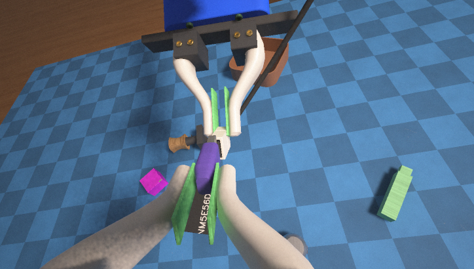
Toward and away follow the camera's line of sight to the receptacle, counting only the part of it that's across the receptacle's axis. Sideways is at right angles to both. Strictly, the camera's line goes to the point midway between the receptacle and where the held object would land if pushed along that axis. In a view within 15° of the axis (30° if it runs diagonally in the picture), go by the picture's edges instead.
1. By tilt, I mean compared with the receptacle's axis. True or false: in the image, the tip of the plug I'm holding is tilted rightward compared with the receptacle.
False
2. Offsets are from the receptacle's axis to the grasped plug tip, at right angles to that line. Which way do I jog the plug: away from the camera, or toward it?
away
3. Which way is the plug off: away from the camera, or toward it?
toward
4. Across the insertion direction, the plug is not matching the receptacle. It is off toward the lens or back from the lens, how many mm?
Toward the lens, 2.0 mm.
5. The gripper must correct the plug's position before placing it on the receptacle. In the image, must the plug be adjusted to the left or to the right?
To the right
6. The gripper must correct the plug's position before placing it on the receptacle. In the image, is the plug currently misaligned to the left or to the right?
To the left
